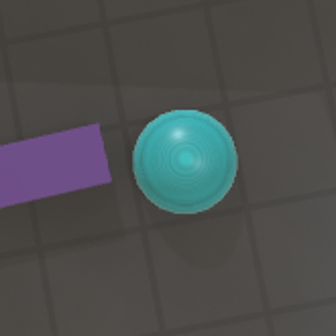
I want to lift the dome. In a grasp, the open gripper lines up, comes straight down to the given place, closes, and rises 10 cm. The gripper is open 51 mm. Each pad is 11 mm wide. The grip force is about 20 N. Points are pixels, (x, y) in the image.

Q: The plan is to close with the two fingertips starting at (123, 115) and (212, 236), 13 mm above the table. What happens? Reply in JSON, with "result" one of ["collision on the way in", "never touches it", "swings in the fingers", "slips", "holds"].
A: {"result": "slips"}
